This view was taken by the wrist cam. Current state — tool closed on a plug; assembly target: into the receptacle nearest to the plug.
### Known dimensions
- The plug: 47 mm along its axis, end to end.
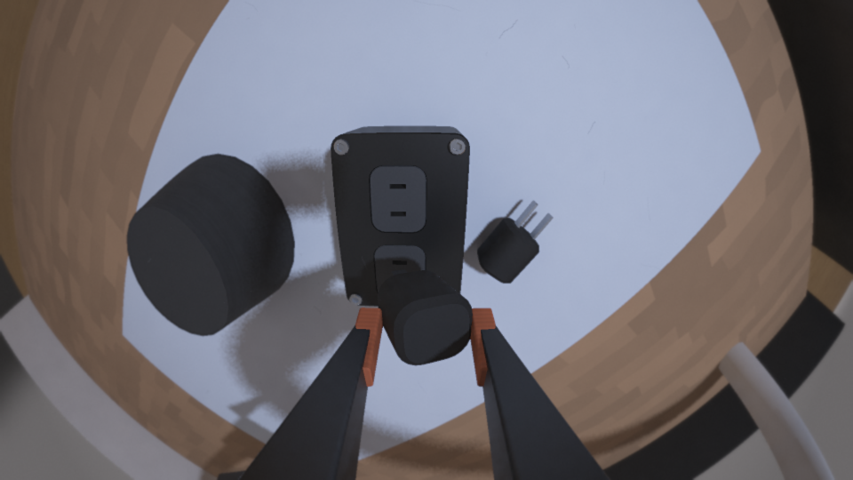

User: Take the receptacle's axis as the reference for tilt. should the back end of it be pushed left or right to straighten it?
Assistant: left
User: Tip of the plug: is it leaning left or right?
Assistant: Left.
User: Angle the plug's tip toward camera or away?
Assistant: toward
